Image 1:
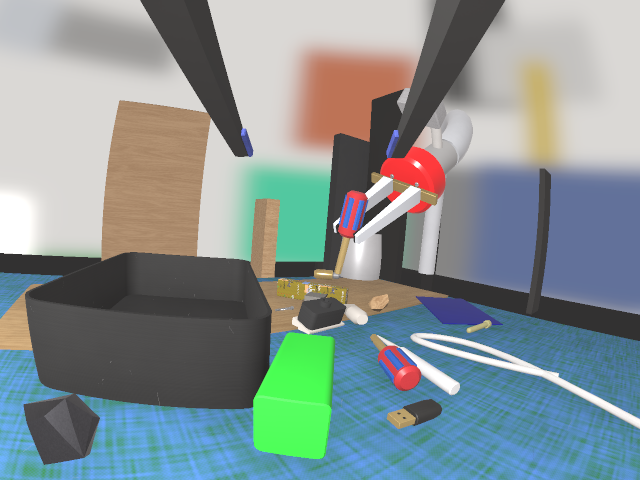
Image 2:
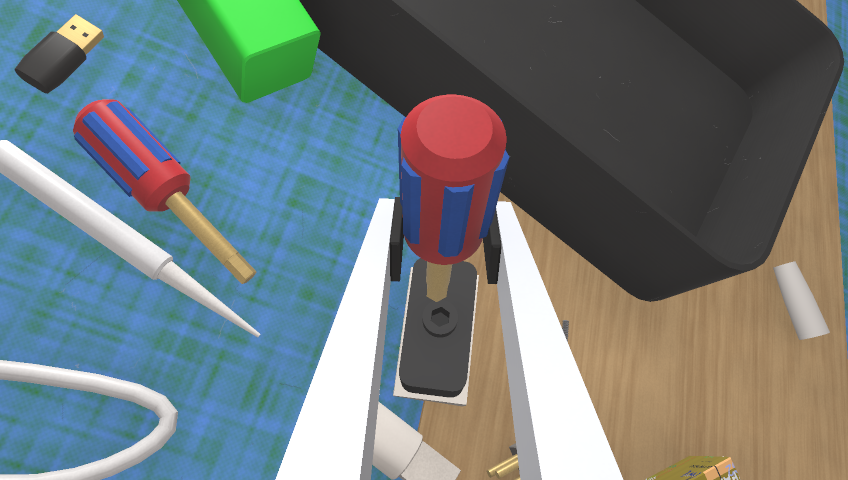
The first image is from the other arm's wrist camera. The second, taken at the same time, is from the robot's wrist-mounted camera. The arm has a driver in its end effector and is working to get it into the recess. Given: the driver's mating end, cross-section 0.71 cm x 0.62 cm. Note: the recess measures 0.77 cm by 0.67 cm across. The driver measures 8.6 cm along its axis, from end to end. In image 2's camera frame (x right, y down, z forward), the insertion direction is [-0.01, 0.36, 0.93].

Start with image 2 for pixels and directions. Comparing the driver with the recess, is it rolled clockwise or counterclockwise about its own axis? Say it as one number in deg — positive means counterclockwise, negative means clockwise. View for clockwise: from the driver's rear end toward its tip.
+6
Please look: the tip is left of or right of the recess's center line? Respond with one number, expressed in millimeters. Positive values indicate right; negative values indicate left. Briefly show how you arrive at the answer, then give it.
Tip at (436, 292), recess at (440, 316)
Gap along the axis ≈ 34.2 mm
Pushed straight in, it lands at (434, 317)
Its miss has a component of 5.9 px left
Scale that way ≈ 2.71 px/mm
Offset = 5.9 / 2.71 = 2.2 mm
Answer: -2.2
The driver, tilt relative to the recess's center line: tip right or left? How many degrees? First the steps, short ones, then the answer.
Tip at (436, 292)
50 mm back along its center line: (444, 217)
If it were straight, that would be at (441, 233)
The difference has a component of 3.7 px right
At about 4.19 px/mm, that's 3.7 / 4.19 = 0.9 mm
Its rear end leans asin(0.9 / 50) = 1° that way, so its tip points left
Answer: Left, 1°
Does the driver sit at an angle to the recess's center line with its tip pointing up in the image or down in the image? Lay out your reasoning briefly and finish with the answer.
Tip at (436, 292)
50 mm back along its center line: (444, 217)
If it were straight, that would be at (441, 233)
The difference has a component of 17.1 px up in the image
At about 3.88 px/mm, that's 17.1 / 3.88 = 4.4 mm
Its rear end leans asin(4.4 / 50) = 5° that way, so its tip points down in the image
Answer: Down
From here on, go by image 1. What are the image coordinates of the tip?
(337, 273)
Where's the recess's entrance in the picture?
(326, 300)
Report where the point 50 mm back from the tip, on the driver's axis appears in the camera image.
(349, 227)
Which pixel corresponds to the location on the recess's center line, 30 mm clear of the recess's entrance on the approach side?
(334, 275)
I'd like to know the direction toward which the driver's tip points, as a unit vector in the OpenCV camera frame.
[-0.21, 0.92, 0.32]
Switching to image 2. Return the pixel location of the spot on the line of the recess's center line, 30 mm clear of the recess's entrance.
(442, 294)
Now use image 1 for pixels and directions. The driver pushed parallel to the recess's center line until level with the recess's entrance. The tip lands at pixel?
(327, 301)
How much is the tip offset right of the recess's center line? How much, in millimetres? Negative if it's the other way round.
+2.0
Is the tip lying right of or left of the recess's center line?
Right
